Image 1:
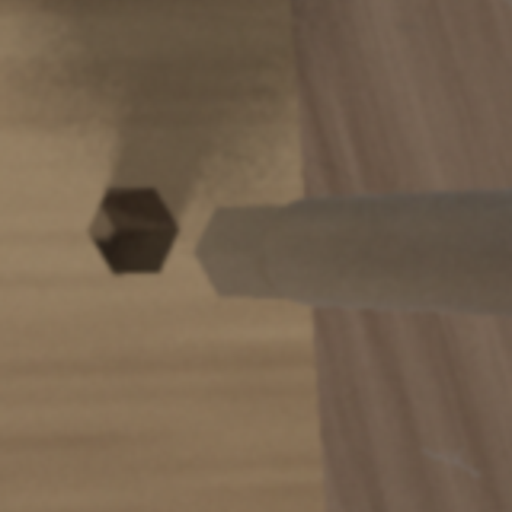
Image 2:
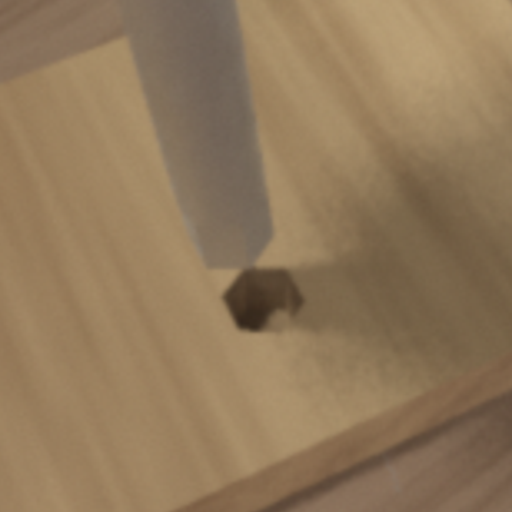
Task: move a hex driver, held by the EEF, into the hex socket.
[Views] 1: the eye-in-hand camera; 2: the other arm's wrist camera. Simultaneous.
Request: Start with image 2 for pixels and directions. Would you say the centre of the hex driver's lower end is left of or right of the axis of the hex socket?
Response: Left

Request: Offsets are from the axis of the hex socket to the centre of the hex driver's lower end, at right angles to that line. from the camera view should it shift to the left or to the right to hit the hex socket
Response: to the right

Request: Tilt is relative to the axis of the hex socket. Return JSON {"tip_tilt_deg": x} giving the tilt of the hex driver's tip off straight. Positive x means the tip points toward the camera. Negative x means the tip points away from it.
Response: {"tip_tilt_deg": -2}

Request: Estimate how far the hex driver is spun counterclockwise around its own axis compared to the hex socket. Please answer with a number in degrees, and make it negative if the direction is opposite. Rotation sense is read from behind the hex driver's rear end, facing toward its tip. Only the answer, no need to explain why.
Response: 1

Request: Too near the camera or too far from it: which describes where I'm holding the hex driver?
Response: Too near the camera.

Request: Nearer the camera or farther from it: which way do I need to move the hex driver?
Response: Farther from it.

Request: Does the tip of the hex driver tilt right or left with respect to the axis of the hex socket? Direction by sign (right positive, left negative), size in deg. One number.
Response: 4

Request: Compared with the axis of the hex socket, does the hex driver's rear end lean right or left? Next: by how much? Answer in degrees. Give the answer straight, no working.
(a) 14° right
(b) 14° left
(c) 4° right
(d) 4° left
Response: d

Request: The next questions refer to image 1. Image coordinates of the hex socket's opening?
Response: [133, 230]

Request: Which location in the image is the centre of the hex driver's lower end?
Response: [237, 251]

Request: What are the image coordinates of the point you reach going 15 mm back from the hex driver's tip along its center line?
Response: [355, 251]

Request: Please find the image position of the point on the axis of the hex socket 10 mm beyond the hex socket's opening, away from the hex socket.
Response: [195, 220]

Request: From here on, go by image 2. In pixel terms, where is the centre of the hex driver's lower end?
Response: [231, 237]

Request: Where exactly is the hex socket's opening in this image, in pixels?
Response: [263, 299]

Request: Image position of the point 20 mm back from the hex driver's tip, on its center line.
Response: [206, 129]

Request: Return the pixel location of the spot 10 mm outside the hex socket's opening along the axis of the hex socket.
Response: [261, 255]

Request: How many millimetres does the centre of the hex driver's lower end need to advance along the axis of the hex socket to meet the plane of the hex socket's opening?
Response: 16 mm

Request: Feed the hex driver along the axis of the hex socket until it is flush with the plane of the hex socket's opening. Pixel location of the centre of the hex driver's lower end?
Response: [236, 309]

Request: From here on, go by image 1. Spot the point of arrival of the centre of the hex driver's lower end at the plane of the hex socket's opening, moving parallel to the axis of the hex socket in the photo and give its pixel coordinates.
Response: [134, 264]

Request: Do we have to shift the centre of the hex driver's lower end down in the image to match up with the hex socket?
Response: No

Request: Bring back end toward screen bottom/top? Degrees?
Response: Toward screen top, 5°

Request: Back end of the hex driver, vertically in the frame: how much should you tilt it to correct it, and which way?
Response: 5°, up
